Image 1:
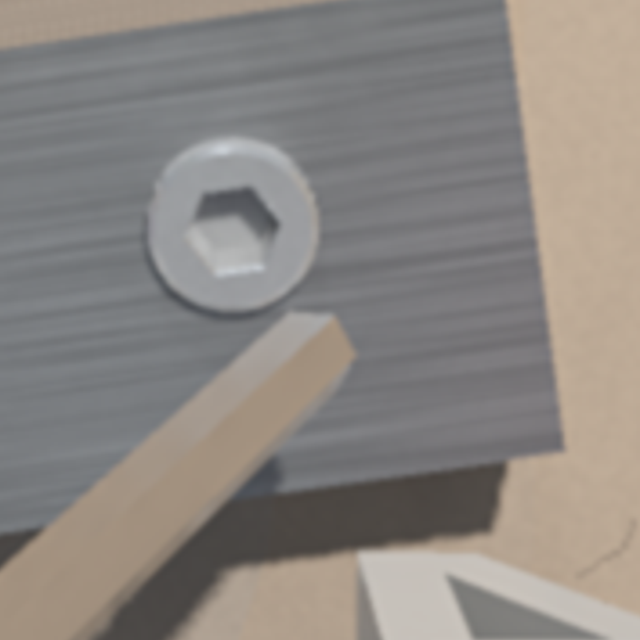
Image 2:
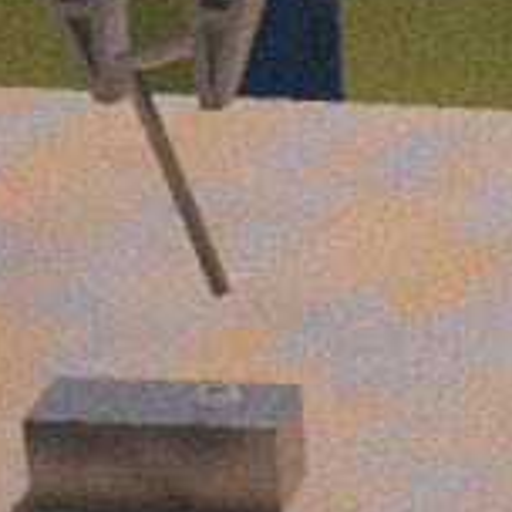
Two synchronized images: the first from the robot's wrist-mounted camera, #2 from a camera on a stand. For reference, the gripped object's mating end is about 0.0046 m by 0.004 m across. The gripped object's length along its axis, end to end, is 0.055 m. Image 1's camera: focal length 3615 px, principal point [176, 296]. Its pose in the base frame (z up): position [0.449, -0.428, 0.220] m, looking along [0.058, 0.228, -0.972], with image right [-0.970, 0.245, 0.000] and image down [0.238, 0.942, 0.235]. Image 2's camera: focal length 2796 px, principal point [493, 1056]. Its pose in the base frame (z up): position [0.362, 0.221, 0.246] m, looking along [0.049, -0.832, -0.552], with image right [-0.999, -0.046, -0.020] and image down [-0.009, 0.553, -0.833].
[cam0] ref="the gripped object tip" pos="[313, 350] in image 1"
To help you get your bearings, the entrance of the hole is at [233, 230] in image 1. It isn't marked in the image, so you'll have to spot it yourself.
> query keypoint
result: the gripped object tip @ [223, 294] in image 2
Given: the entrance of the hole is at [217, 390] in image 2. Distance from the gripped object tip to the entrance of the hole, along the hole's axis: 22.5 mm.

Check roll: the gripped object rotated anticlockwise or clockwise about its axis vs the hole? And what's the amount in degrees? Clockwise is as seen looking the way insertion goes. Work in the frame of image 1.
9° clockwise
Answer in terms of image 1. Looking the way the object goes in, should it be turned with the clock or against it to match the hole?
Against it
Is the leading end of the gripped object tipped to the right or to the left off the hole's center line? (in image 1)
right
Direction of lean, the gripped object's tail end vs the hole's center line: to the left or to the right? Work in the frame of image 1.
left
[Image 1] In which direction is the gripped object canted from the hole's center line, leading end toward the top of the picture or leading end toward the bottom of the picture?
up
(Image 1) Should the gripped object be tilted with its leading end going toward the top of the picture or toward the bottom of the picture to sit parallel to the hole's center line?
down
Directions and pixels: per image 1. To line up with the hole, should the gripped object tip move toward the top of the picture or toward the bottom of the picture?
up
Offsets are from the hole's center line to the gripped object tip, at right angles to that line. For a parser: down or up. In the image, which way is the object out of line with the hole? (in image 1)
down
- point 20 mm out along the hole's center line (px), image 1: [239, 315]
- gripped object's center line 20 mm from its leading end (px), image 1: [183, 474]
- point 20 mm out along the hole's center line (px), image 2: [210, 303]
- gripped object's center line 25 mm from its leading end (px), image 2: [178, 186]
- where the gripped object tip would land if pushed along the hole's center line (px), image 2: [230, 393]
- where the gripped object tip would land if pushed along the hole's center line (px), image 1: [298, 250]
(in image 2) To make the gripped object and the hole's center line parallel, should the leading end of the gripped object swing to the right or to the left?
left
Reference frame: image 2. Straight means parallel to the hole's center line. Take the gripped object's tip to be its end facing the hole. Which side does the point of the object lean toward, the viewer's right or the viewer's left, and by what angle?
The viewer's right, 19°
